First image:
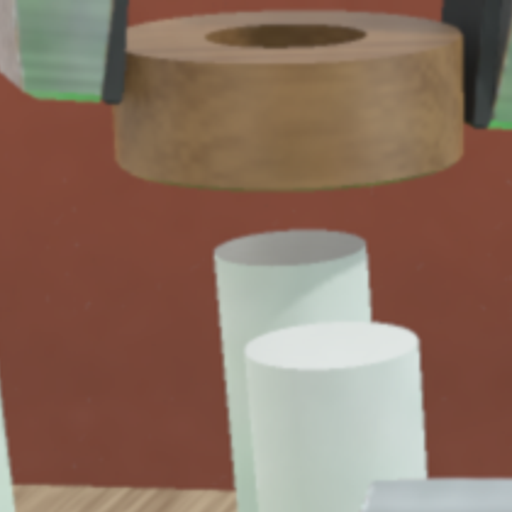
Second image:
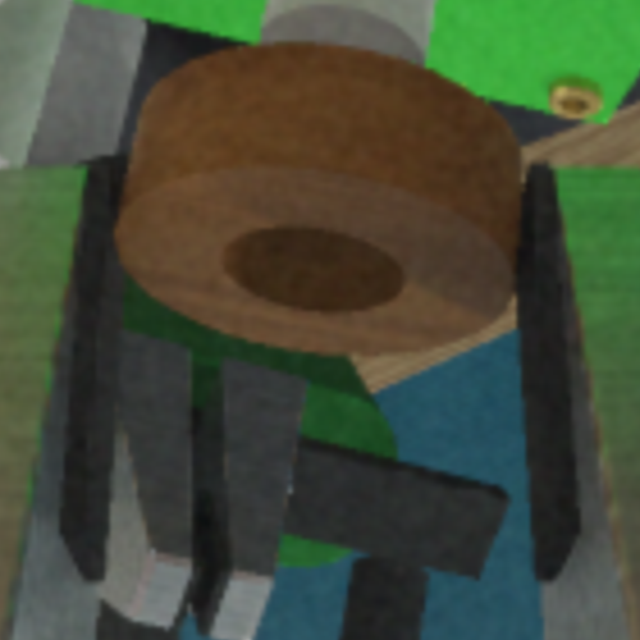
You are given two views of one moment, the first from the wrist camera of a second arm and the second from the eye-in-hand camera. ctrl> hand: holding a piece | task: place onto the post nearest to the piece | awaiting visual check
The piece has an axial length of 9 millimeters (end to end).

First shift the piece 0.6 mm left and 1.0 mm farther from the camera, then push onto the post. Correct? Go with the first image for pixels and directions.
Yes. It's already straight, so go ahead.
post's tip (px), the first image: [290, 247]
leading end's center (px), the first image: [291, 157]
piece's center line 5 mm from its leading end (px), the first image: [288, 93]
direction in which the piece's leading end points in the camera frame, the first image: [0.00, 0.93, 0.37]
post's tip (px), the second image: [341, 57]
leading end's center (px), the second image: [330, 153]
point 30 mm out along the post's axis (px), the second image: [268, 441]
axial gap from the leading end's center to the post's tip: 7.5 mm
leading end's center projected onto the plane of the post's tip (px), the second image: [346, 66]
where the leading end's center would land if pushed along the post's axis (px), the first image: [298, 250]
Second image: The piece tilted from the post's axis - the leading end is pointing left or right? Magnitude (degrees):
2 degrees left
